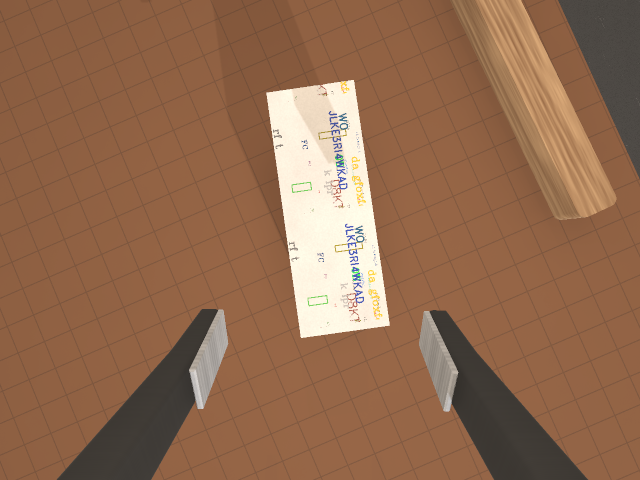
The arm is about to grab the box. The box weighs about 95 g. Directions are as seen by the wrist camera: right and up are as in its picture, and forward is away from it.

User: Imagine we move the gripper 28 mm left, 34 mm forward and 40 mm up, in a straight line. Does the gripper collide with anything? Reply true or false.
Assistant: false
